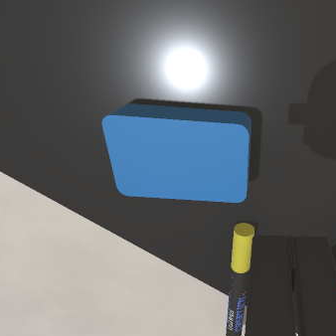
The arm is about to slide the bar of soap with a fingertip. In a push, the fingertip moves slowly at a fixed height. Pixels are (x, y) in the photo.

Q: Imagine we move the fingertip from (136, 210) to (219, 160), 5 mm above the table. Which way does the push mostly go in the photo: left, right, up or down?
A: right

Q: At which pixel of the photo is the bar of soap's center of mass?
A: (184, 154)

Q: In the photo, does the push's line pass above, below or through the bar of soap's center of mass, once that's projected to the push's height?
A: Below it

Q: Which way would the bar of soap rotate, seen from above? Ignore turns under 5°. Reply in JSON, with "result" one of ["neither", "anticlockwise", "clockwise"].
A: {"result": "anticlockwise"}
